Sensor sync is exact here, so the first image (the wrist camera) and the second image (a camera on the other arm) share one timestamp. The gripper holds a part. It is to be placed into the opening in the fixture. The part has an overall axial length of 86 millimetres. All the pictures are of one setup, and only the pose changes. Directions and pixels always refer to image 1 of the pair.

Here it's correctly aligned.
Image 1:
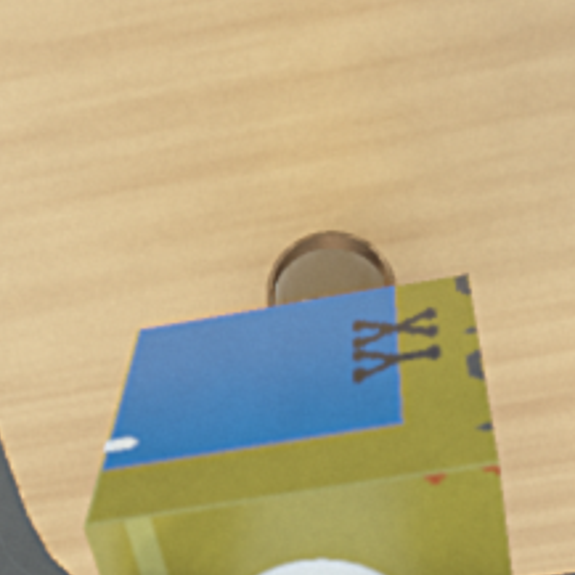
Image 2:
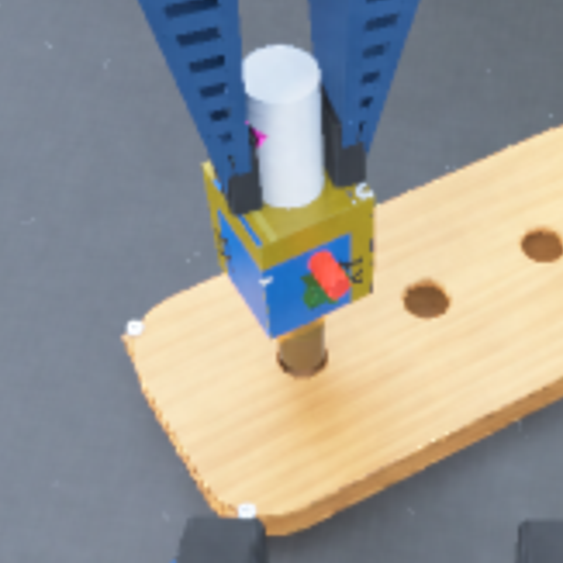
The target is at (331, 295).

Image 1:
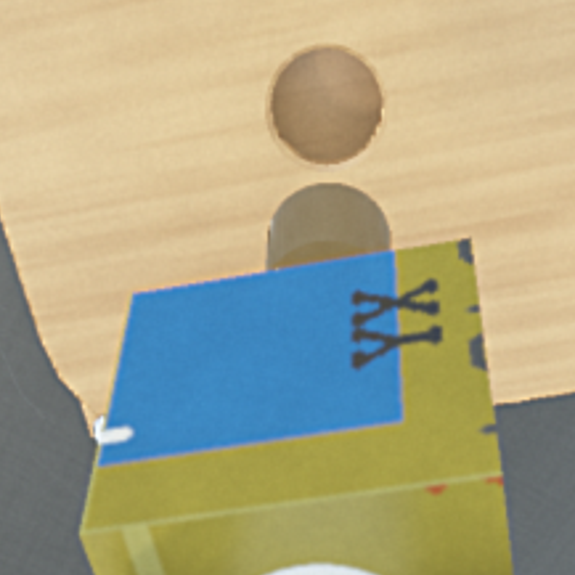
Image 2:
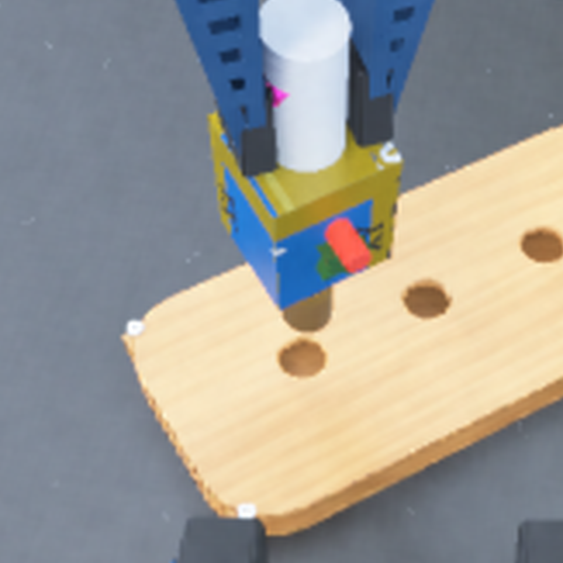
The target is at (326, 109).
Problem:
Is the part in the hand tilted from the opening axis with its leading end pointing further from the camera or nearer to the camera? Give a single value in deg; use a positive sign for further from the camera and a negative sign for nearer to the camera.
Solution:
-7
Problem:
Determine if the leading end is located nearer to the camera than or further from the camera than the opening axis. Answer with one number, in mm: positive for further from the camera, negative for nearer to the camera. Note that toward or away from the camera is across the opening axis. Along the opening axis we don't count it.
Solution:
5.3
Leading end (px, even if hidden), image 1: (329, 238)

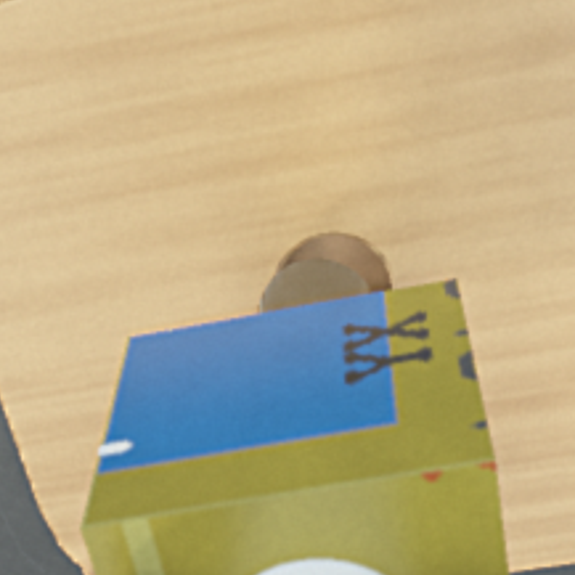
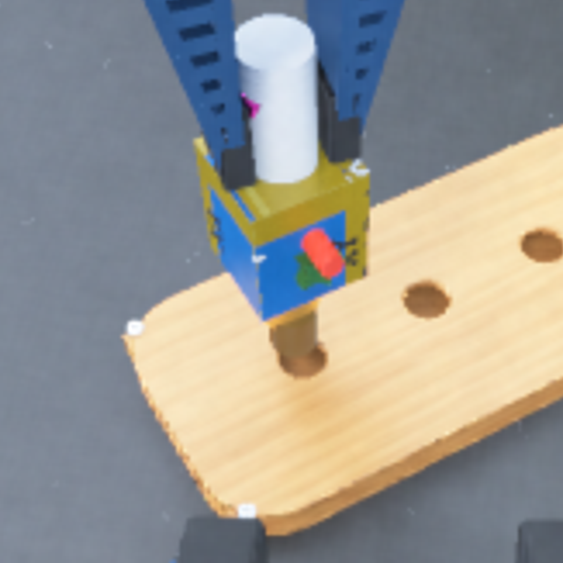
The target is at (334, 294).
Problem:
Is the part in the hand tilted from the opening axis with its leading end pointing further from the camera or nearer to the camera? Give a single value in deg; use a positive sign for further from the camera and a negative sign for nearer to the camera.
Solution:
1
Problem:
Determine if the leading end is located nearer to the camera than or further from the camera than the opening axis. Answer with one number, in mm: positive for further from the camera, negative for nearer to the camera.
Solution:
-0.8
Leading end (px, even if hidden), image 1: (317, 314)

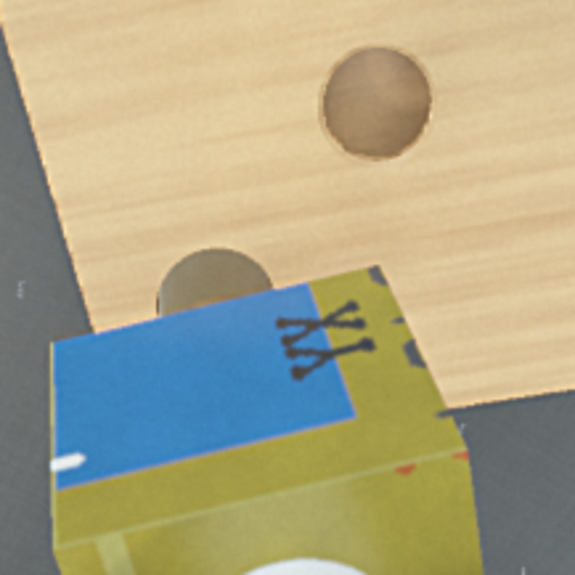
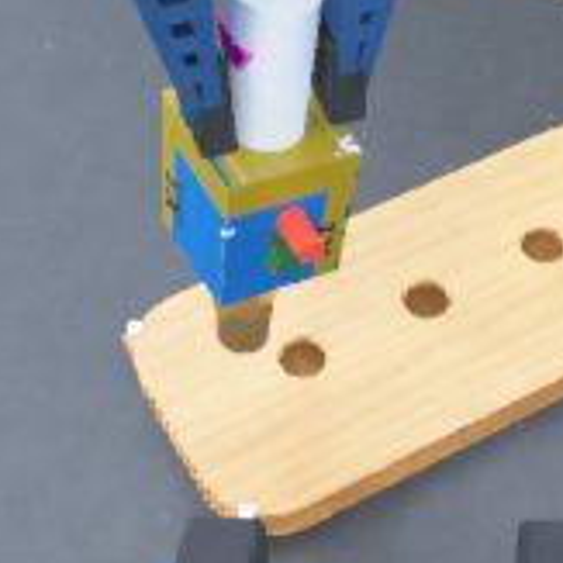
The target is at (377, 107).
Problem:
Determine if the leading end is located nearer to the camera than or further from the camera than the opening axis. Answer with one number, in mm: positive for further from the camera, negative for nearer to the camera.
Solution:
12.2
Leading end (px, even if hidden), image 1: (216, 303)

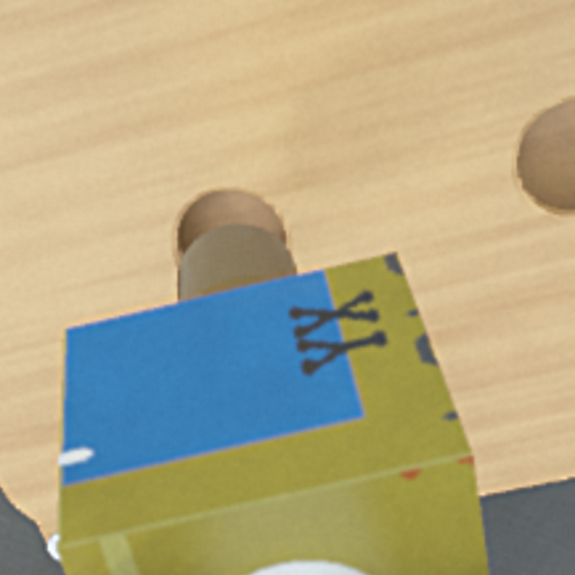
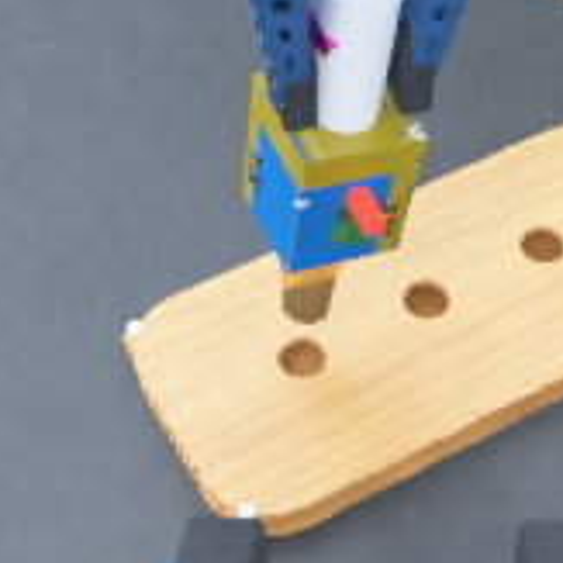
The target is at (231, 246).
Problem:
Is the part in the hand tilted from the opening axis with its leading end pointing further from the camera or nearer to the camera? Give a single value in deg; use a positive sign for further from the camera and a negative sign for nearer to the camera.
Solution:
3
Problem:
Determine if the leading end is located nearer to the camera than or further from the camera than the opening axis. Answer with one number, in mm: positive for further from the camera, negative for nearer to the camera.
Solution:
-4.1
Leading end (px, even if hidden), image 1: (237, 280)
